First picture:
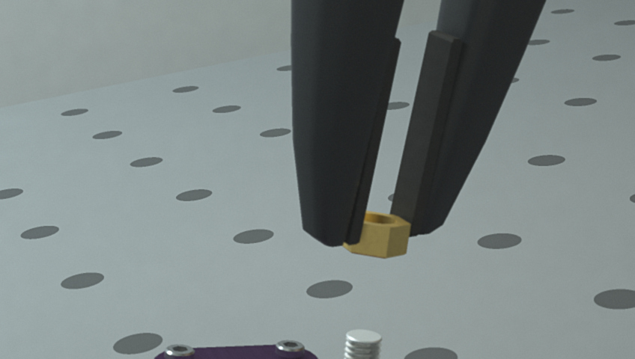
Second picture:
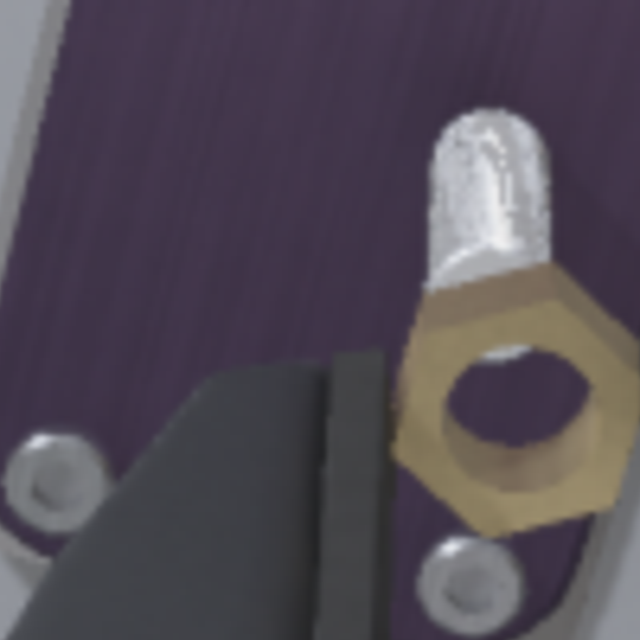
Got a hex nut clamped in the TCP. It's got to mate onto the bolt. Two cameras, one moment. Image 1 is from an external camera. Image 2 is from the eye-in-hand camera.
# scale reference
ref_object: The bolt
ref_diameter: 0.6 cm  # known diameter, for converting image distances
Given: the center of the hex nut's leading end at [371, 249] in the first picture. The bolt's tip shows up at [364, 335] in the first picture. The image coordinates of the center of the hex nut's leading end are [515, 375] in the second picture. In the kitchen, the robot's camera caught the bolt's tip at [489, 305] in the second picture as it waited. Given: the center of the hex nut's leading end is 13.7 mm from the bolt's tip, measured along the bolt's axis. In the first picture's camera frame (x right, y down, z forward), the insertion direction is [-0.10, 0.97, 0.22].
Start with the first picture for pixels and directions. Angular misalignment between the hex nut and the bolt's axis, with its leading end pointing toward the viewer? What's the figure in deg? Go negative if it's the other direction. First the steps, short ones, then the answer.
Leading end at [371, 249]
10 mm back along its center line: [380, 188]
If it were straight, that would be at [378, 188]
The difference has a component of 0.4 px away from the viewer
At about 1.42 px/mm, that's 0.4 / 1.42 = 0.3 mm
Its tail end leans asin(0.3 / 10) = 2° that way, so its leading end points toward the viewer
Answer: 2
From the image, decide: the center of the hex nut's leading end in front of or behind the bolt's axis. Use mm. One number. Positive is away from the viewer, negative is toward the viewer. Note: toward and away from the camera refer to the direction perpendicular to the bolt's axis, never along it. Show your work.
The first picture: leading end at [371, 249], bolt at [364, 335]
The second picture: leading end at [515, 375], bolt at [489, 305]
Let g be the gap along the axis, d the offset away from the first picture's camera, and s the offset to the right in the first picture
s ≈ -0.3 mm
In the first picture it looks 13.6 mm out along the axis: 0.94 g + 0.33 d = 13.6
In the second picture it looks 3.0 mm out along the axis: 0.35 g - 0.72 d + 0.6 s = 3.0
Solving: g = 13.7 mm, d = 2.2 mm
Answer: 2.2
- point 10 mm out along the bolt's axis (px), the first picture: [370, 275]
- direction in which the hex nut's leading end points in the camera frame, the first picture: [-0.13, 0.97, 0.19]
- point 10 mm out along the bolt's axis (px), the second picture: [488, 384]
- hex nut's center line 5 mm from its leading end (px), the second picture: [520, 419]
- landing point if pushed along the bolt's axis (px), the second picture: [514, 267]
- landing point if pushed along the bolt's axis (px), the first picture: [362, 330]
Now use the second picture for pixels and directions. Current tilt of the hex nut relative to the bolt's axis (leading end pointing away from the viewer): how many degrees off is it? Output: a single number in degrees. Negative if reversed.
0
